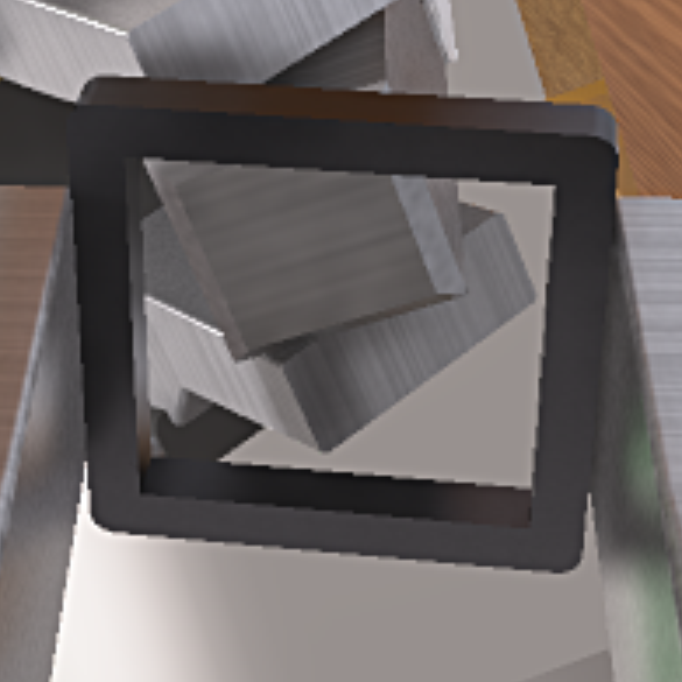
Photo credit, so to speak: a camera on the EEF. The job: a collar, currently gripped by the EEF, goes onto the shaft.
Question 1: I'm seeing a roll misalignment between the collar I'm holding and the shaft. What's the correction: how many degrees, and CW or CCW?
21° CCW
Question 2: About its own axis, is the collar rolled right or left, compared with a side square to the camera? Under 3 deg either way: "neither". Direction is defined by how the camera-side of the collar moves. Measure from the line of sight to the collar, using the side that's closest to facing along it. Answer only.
left
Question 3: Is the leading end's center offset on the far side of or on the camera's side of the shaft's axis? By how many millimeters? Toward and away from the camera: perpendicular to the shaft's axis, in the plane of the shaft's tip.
far side, 2.4 mm
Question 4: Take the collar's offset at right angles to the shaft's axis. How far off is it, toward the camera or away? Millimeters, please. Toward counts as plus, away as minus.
-2.4 mm
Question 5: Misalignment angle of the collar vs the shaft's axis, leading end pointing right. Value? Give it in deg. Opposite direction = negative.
+6
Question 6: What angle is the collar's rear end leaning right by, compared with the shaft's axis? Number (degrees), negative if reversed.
-6
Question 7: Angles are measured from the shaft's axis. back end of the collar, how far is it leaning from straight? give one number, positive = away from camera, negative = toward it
+2°
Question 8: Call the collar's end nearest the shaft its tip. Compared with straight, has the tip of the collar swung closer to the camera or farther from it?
closer
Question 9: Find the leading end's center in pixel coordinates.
(341,313)
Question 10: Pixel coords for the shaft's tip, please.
(306,240)
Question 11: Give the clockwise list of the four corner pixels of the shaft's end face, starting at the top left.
(173,184), (370,122), (437,294), (247,350)
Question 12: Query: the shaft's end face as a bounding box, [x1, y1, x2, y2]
[173, 122, 437, 350]
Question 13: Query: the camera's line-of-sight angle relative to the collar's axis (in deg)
35 deg
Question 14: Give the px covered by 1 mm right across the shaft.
12.9
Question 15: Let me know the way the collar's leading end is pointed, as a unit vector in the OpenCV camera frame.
[0.14, -0.46, 0.88]
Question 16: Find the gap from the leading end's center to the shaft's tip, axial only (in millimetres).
6.5 mm
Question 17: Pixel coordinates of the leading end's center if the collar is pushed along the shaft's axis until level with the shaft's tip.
(342,268)
